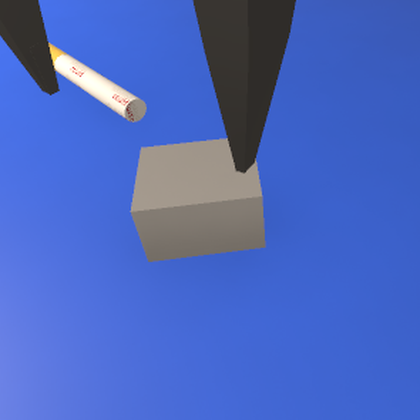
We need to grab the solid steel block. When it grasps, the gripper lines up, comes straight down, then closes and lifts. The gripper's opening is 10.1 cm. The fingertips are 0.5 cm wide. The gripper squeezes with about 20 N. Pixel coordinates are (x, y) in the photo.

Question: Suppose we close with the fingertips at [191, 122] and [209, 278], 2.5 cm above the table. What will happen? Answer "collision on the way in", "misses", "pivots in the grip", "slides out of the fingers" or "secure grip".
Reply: secure grip
